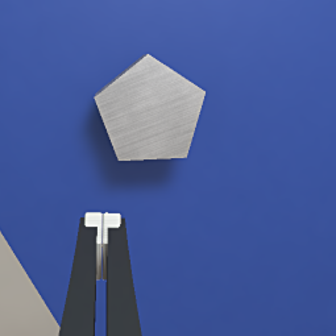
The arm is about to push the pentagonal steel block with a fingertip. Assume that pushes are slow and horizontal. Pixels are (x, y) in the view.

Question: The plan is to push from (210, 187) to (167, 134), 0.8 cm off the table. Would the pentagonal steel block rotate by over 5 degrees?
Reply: No
